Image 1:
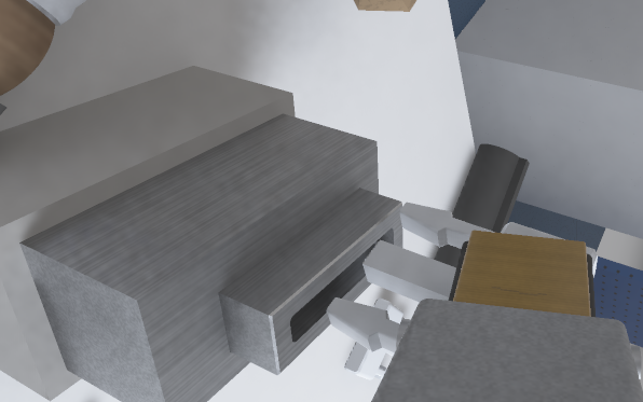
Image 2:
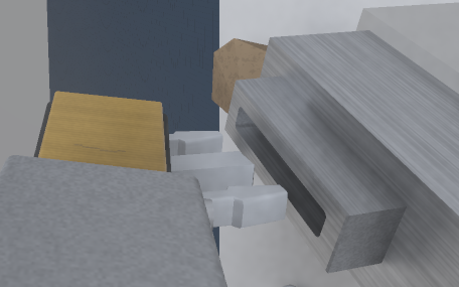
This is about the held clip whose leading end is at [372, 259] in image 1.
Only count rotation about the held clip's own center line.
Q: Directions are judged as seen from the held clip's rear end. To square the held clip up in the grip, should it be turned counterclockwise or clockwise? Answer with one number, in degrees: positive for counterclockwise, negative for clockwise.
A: -16
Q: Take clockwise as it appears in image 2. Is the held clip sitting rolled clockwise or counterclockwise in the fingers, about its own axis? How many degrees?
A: Counterclockwise, 16 degrees
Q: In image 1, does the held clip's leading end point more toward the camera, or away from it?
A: Away
